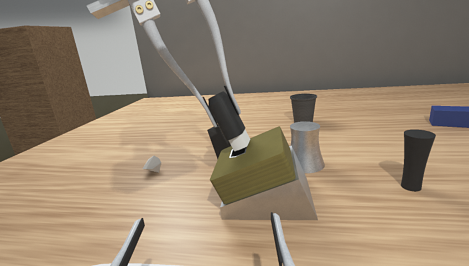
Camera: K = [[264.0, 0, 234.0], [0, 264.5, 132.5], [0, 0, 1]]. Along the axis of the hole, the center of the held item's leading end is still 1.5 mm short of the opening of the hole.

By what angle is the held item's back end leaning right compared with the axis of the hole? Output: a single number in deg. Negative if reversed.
0
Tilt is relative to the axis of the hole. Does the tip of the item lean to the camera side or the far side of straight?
It leans to the camera side, by 7°.
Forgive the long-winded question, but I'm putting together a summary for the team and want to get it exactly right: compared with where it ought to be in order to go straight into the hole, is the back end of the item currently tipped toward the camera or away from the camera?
Away
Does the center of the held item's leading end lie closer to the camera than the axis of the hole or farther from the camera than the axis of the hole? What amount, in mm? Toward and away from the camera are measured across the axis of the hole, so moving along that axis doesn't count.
Can't tell exactly from this view: probably between 4.0 mm closer and 8.0 mm farther. A closer look or another angle would help.
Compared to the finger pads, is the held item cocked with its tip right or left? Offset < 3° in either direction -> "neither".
neither
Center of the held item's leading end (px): [242, 145]
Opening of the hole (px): [238, 150]
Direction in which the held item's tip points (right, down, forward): [0.46, 0.88, 0.14]
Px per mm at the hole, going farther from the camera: 0.4
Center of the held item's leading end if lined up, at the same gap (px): [237, 149]
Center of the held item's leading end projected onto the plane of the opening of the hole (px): [243, 147]
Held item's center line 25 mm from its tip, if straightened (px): [230, 122]
